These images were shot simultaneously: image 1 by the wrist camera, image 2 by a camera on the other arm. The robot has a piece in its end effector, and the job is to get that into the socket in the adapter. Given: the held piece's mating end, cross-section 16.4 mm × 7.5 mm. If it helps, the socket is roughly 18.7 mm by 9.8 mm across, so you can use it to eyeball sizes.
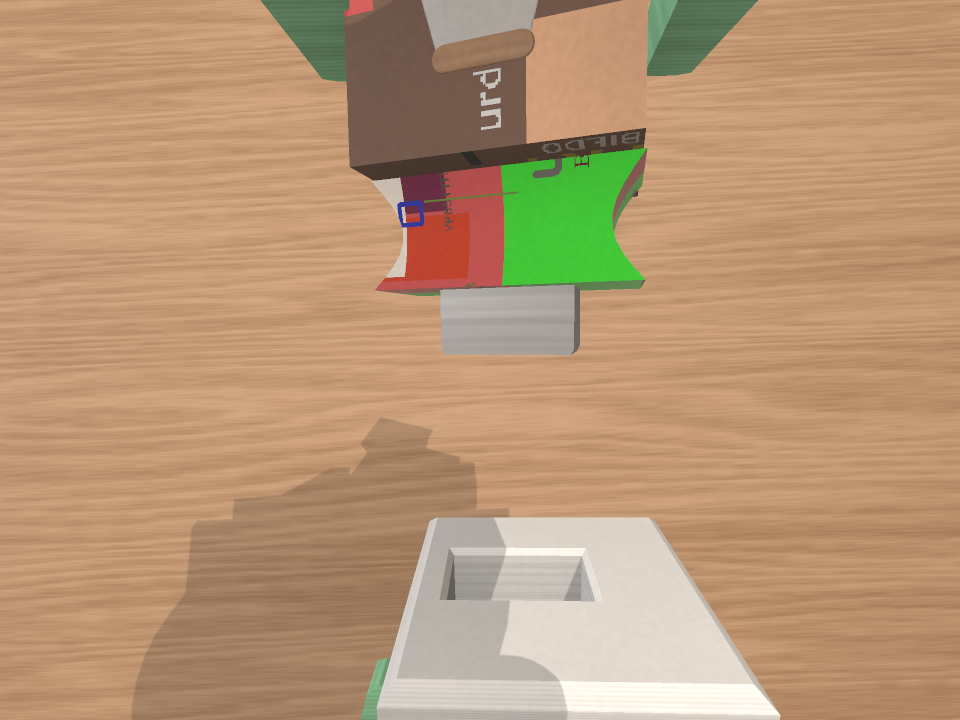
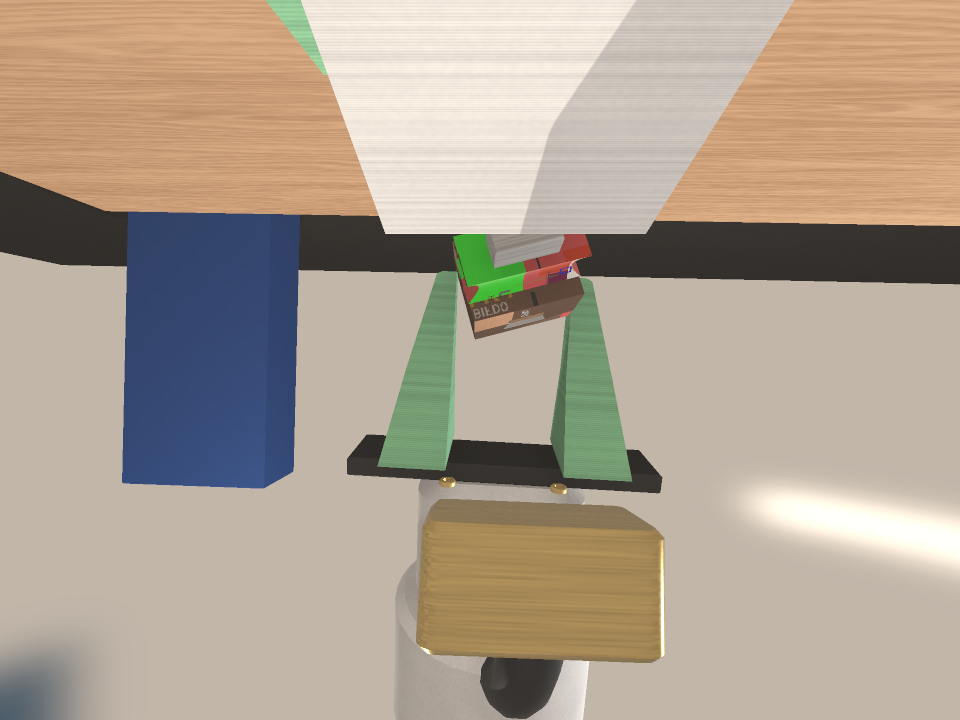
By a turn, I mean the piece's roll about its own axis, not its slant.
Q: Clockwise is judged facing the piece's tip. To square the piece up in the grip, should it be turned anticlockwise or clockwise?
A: Clockwise
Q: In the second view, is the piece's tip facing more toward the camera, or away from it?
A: Toward
